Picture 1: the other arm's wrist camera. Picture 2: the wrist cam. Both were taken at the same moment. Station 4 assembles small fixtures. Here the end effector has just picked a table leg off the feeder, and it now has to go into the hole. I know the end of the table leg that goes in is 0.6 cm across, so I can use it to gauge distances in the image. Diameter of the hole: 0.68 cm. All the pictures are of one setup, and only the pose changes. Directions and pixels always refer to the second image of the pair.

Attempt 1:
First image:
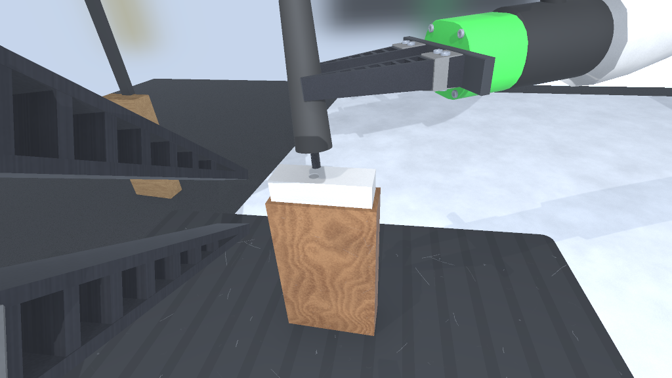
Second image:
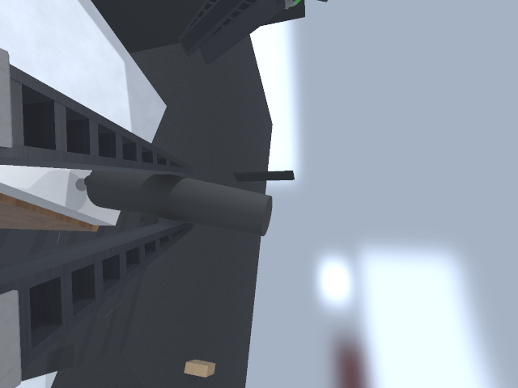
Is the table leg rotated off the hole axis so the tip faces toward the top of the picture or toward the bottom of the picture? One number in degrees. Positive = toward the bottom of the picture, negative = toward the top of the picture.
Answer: -11

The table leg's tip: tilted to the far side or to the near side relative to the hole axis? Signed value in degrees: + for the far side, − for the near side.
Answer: 0

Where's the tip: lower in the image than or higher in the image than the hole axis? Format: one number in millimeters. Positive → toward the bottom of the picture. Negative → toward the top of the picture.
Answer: -2.0
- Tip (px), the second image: (89, 180)
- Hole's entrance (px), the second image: (82, 184)

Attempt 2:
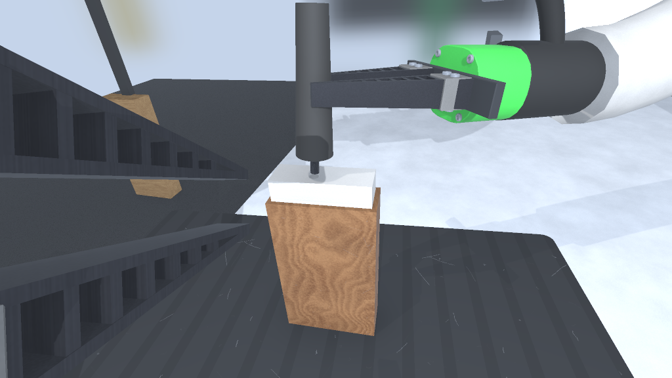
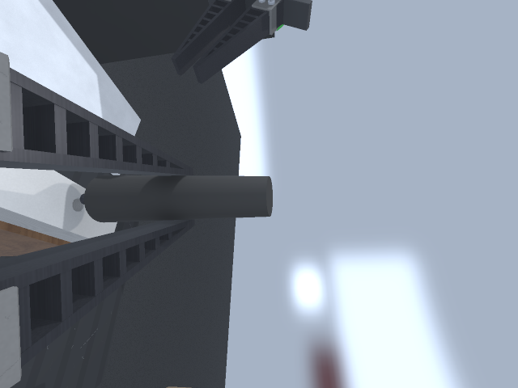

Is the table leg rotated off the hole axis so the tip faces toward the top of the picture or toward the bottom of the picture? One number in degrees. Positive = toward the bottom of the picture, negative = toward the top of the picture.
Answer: -3

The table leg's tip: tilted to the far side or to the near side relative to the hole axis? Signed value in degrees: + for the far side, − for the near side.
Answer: +5

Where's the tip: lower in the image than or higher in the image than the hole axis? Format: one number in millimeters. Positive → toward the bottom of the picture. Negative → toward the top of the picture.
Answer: -2.9
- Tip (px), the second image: (84, 198)
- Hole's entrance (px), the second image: (78, 204)

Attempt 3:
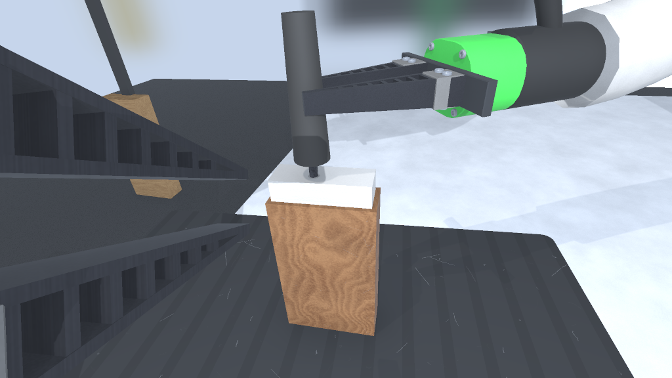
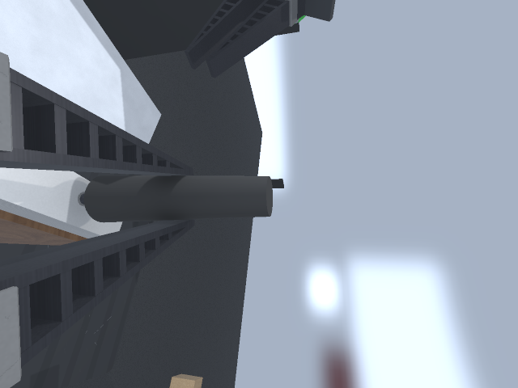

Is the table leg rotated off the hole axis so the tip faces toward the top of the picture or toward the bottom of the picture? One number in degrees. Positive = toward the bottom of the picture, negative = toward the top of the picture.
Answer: 0

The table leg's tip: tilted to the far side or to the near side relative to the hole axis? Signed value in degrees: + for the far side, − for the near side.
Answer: 0

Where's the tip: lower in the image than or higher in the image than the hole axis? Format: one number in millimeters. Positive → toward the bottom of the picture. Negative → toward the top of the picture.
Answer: 0.0
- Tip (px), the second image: (84, 198)
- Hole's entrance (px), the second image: (84, 198)

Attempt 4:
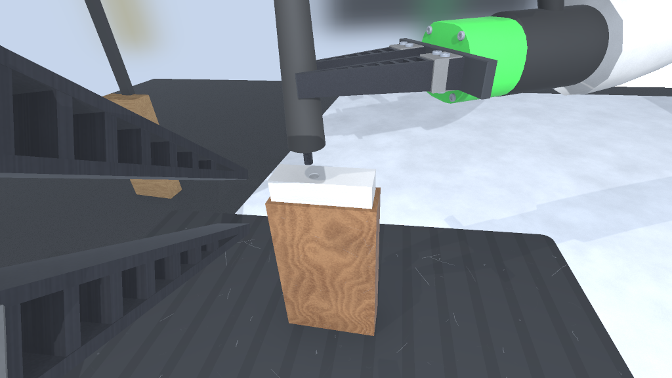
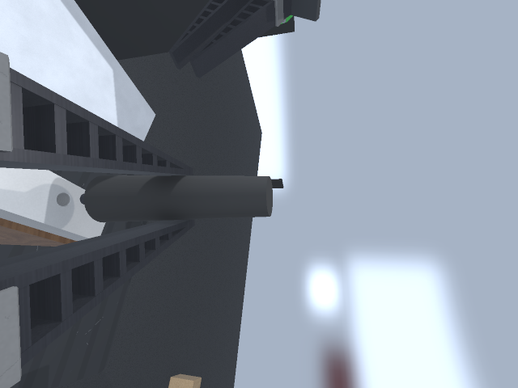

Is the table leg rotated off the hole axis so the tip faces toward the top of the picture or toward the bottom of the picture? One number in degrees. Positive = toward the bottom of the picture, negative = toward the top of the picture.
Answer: 0

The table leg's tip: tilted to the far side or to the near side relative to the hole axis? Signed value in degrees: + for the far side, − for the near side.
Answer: 0

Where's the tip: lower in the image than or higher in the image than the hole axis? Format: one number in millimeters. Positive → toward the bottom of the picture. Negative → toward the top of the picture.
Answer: -0.1
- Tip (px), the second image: (84, 198)
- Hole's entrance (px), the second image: (64, 199)

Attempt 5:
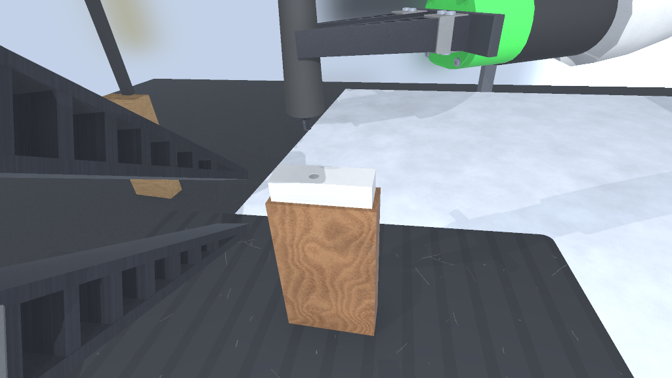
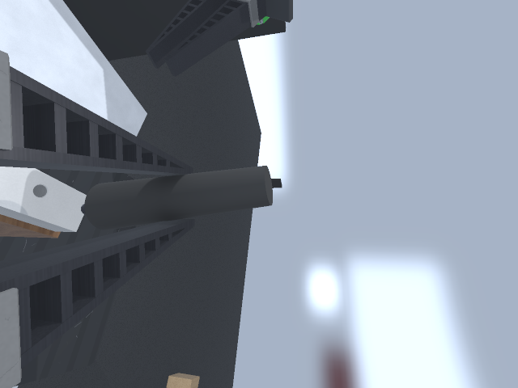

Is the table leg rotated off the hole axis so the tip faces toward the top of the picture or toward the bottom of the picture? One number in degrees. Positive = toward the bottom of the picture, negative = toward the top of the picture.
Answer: +6

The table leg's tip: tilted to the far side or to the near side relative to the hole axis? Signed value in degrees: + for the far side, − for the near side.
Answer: 0

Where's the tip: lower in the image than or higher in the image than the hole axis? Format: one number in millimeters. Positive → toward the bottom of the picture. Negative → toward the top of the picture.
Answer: +9.9
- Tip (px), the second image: (85, 209)
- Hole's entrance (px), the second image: (40, 191)

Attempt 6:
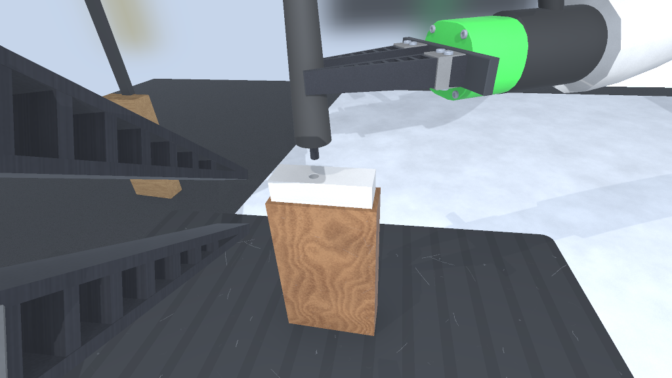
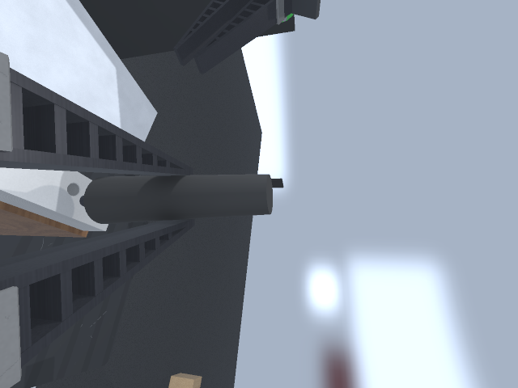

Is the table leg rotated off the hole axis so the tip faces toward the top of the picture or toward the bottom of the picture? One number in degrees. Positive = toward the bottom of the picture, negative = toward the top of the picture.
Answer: +1

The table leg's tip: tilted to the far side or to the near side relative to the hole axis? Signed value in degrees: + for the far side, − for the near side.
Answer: 0

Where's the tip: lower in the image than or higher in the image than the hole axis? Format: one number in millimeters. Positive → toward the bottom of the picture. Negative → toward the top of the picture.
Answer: +6.1
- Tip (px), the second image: (84, 200)
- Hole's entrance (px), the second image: (74, 189)
